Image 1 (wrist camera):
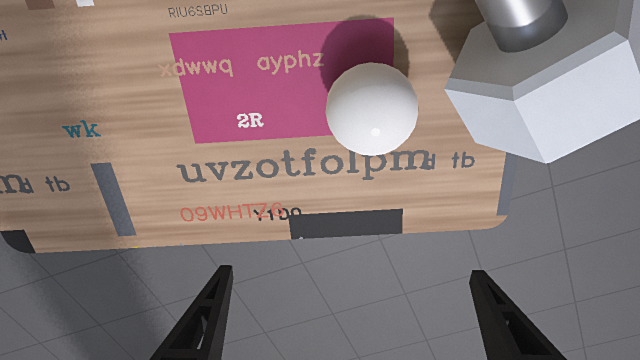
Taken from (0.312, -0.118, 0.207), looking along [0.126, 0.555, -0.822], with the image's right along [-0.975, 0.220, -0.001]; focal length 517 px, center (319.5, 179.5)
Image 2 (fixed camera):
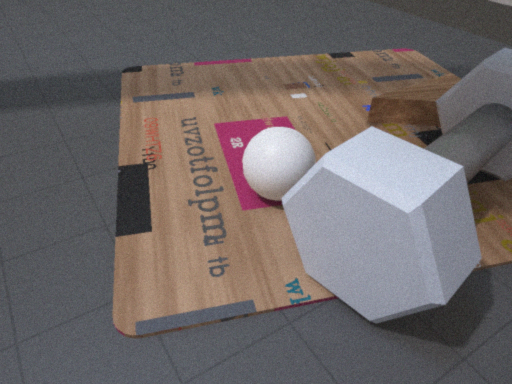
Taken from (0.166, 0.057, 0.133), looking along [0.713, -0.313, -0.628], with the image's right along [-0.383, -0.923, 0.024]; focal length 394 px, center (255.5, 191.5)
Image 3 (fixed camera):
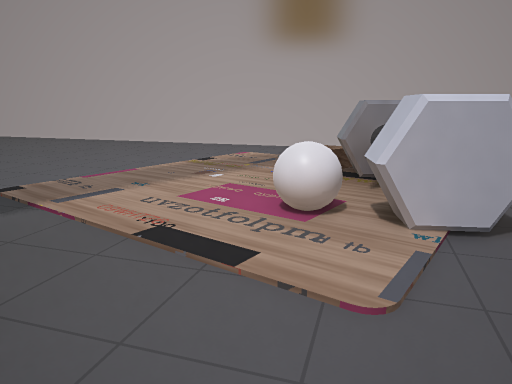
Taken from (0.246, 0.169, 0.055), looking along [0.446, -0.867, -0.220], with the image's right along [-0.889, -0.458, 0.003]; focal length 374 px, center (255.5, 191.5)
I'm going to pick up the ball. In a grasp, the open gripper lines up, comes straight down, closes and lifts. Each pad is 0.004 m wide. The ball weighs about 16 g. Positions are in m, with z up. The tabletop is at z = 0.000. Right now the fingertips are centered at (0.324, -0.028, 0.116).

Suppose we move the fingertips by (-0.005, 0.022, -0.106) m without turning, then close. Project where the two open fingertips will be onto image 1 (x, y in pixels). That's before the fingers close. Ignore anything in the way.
(293, 131) and (427, 134)

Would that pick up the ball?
No.

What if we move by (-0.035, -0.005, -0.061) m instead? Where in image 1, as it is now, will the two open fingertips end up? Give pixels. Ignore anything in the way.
(356, 109) and (533, 113)
